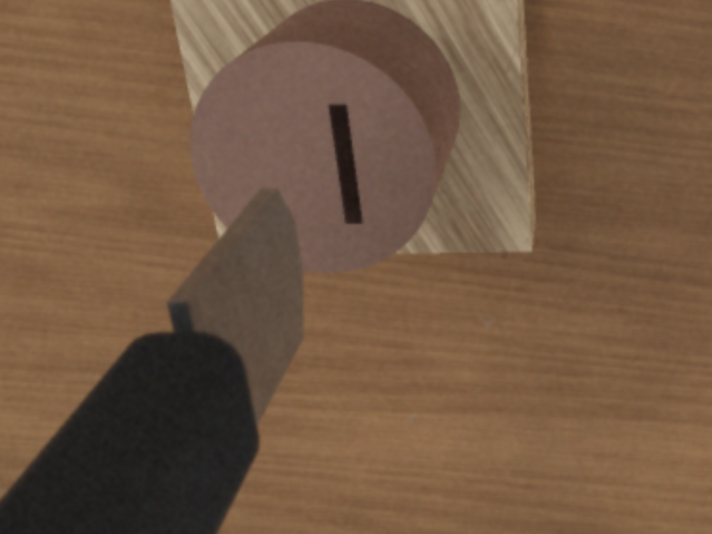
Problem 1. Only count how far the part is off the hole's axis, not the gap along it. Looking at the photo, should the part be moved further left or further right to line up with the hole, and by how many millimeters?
Further left, 5.1 mm
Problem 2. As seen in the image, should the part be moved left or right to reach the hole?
Left
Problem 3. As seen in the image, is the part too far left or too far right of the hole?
Too far right
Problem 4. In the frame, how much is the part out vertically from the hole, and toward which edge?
6.3 mm, toward the top edge
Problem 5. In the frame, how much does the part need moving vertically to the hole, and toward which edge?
6.3 mm, toward the bottom edge
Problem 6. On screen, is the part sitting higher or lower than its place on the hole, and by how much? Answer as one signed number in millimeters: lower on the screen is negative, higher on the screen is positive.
+6.3 mm
